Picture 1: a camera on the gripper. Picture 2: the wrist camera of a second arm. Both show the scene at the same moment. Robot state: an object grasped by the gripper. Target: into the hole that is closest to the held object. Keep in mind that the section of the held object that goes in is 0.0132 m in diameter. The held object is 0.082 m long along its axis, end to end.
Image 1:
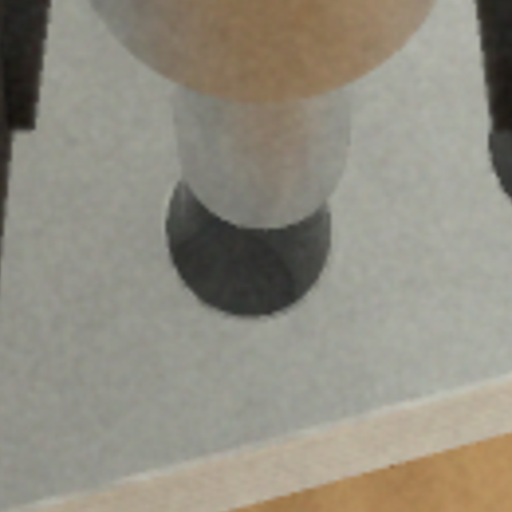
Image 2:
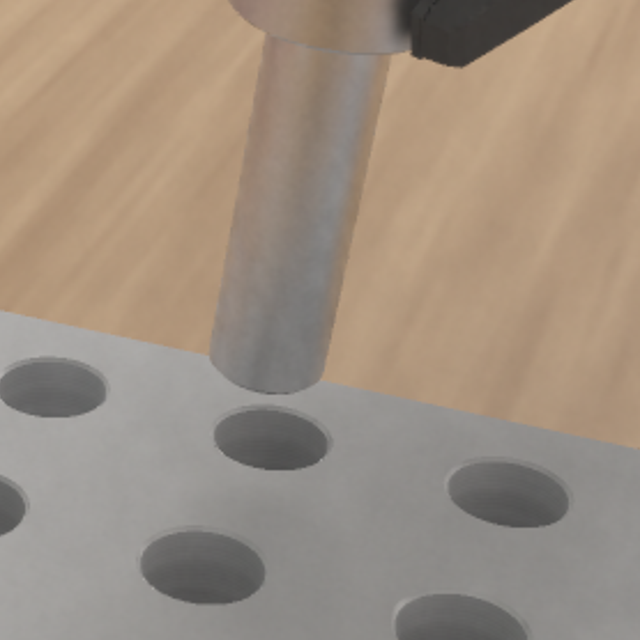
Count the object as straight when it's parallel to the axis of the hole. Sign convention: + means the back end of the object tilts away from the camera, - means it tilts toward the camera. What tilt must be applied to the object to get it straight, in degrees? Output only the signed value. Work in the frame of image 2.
+2
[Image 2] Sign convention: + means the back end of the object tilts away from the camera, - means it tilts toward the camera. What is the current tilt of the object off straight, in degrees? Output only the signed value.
-2
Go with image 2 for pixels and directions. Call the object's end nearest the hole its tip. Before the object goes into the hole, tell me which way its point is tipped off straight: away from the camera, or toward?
Away
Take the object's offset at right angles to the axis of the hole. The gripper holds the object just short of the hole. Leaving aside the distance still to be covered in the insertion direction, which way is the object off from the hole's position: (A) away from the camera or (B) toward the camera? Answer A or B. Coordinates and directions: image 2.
B
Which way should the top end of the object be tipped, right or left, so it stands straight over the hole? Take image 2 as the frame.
It should be tipped left.
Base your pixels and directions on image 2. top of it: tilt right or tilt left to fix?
left
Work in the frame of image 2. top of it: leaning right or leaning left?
right
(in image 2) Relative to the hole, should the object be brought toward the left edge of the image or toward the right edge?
It should be brought toward the right edge.
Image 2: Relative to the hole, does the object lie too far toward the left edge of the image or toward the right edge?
It lies too far toward the left edge.
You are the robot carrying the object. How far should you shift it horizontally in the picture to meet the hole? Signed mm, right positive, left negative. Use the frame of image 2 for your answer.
+1 mm
